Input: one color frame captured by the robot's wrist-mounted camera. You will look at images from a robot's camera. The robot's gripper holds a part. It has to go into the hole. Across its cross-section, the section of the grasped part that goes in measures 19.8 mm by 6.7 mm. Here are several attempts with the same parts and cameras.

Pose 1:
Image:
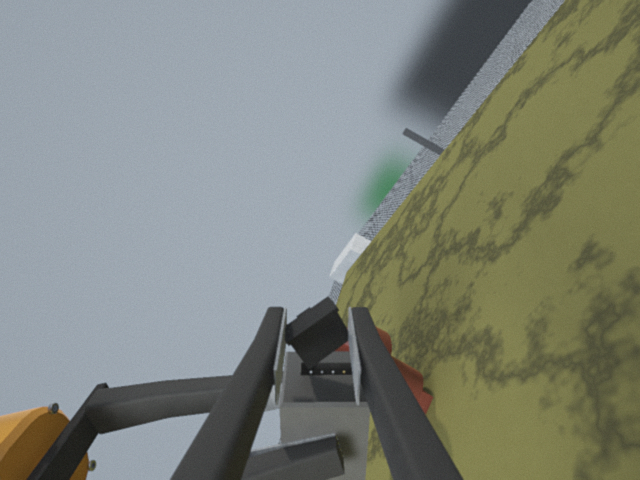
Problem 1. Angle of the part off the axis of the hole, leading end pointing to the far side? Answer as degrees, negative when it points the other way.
19

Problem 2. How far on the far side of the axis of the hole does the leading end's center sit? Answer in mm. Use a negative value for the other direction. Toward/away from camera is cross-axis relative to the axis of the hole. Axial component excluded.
2.5

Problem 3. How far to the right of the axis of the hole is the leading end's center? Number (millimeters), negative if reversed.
-0.2

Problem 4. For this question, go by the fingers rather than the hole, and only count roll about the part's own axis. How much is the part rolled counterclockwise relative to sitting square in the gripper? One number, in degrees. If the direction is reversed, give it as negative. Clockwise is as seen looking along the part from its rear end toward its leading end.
27

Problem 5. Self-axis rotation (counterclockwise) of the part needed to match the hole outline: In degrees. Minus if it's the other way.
-23

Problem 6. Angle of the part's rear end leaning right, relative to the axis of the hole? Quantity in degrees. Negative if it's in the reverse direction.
-22

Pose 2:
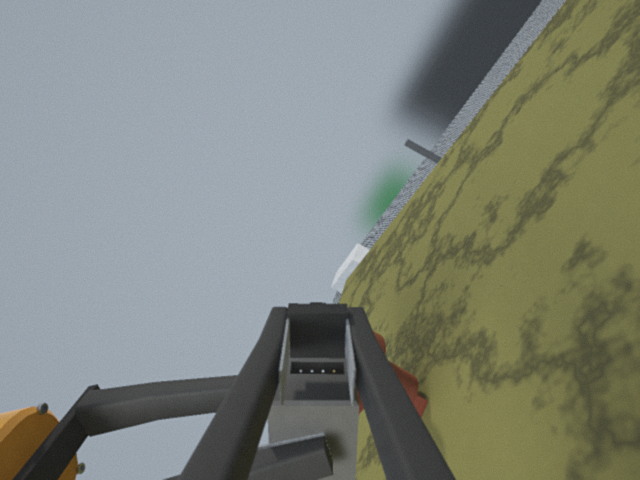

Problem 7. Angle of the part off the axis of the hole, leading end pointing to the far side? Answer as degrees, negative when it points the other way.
0

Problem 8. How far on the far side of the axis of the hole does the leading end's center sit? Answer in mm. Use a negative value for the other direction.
0.0

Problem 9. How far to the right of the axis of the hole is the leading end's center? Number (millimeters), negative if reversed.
0.0

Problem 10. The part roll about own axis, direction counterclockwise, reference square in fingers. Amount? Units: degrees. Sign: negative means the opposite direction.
0

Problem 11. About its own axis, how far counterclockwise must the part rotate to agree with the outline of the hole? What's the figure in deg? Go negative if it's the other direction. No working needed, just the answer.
0

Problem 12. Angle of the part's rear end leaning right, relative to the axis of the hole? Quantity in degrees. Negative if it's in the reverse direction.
0

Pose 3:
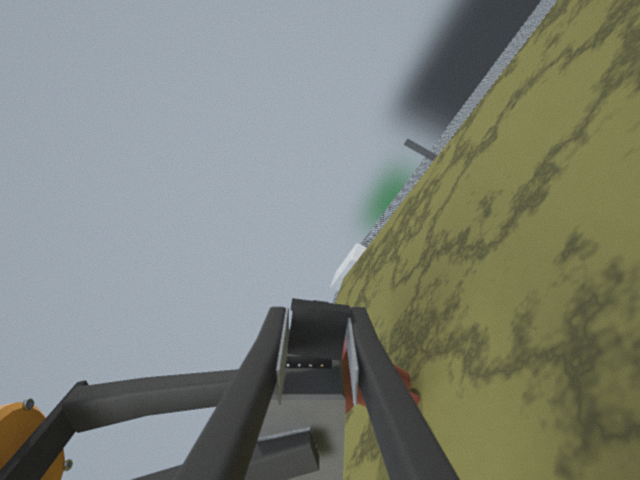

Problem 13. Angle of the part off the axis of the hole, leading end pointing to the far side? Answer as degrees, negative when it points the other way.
-8

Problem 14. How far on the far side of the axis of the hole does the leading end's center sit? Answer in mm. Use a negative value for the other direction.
-0.4

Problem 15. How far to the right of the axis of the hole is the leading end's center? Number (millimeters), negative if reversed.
3.3

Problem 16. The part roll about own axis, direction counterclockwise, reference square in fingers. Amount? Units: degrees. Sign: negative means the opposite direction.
1

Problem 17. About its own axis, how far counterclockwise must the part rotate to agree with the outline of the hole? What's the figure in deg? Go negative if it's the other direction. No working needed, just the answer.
0

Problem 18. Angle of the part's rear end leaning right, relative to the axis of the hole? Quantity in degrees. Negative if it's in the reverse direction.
8

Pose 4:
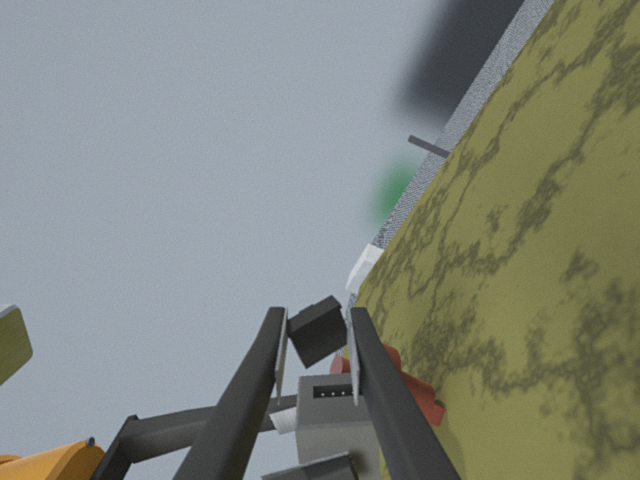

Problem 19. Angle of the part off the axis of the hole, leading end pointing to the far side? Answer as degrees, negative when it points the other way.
10

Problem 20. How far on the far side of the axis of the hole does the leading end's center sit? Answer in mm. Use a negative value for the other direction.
-5.5

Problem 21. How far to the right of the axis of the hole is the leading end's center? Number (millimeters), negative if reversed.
-3.4

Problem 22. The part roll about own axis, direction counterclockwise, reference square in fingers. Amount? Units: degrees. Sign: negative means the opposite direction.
26

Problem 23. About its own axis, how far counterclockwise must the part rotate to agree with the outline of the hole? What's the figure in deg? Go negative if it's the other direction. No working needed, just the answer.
-24

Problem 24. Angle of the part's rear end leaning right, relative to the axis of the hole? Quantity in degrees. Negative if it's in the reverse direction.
-13

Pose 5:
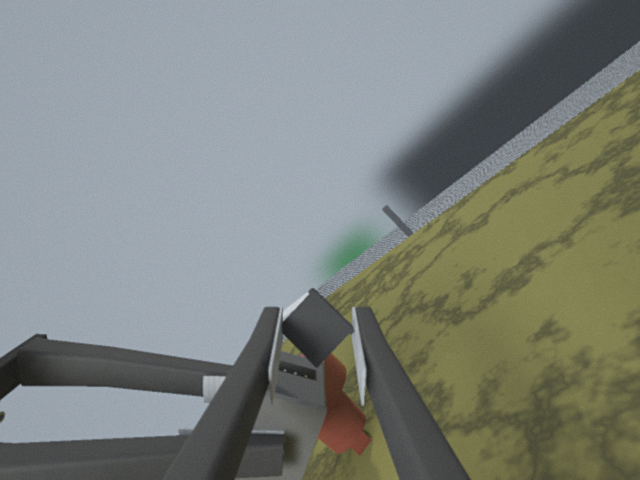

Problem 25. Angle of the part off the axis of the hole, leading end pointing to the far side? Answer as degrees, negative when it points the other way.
-13

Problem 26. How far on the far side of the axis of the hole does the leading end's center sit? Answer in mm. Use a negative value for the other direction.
-5.3

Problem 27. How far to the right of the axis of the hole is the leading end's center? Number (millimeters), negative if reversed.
-0.2

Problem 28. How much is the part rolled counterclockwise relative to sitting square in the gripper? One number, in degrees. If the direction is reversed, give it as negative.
-11

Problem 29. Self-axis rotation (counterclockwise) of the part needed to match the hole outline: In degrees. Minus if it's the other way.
19

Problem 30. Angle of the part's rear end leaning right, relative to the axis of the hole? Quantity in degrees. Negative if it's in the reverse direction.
24
